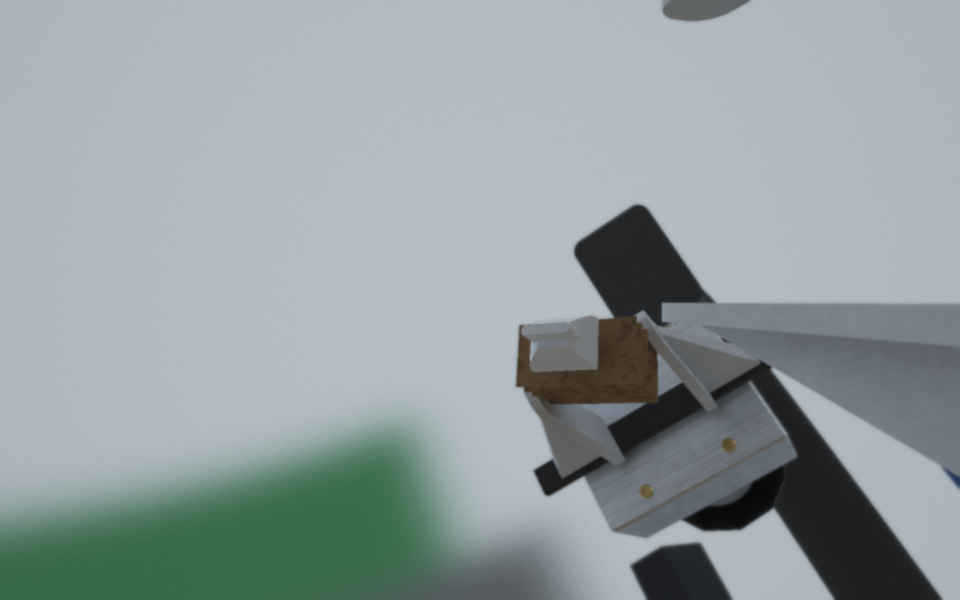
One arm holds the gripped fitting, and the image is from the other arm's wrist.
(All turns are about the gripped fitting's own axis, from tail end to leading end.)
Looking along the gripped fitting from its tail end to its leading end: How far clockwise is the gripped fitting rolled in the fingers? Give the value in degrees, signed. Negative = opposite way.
-30
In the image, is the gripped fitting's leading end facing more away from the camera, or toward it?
toward
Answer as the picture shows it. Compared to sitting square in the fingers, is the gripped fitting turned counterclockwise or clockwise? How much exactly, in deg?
clockwise, 30 deg
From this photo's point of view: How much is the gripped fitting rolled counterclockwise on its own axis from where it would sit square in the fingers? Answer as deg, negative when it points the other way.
-30
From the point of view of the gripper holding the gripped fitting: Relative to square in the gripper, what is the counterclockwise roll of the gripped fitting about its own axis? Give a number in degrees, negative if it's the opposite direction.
30
